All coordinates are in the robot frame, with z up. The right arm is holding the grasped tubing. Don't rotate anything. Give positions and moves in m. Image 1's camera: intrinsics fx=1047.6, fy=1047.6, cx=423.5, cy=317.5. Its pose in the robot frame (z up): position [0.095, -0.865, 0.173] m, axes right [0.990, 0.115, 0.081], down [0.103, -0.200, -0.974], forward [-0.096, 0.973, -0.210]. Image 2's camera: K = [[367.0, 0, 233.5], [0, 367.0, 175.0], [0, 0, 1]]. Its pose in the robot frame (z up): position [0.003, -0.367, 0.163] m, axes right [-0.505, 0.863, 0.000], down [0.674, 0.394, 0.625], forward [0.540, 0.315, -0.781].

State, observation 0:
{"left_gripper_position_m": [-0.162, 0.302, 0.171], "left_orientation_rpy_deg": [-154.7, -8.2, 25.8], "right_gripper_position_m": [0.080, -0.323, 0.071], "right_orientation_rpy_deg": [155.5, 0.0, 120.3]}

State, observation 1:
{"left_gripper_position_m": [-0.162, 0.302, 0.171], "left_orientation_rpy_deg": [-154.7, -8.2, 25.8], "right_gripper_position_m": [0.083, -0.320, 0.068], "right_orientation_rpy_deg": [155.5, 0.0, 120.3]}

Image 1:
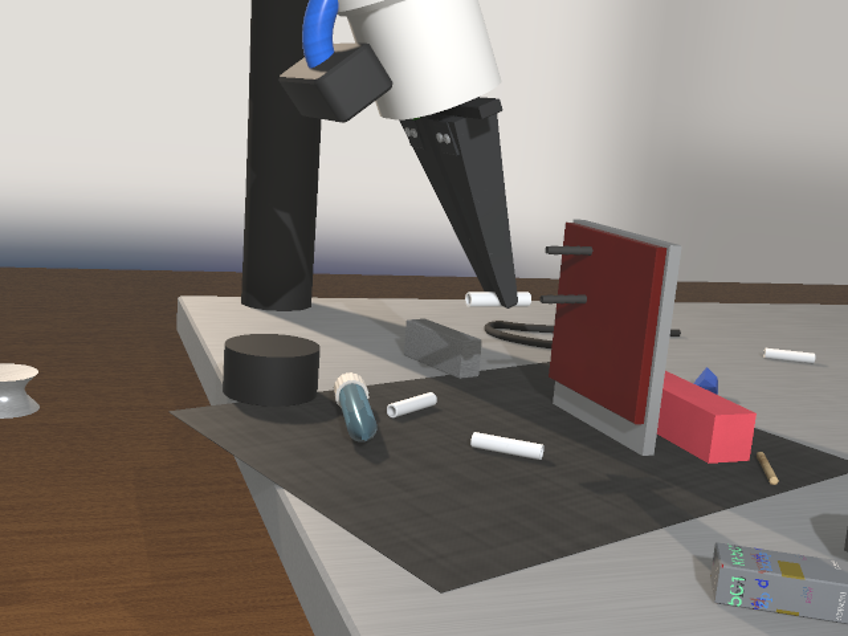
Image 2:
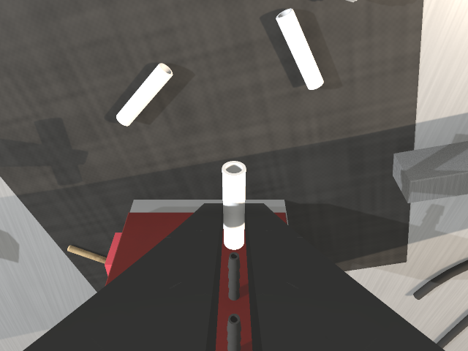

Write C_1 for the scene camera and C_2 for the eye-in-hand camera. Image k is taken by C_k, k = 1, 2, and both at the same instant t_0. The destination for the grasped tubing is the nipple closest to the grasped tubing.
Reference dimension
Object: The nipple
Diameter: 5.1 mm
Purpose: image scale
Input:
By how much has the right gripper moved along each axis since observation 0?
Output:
[0.003, 0.003, -0.003]
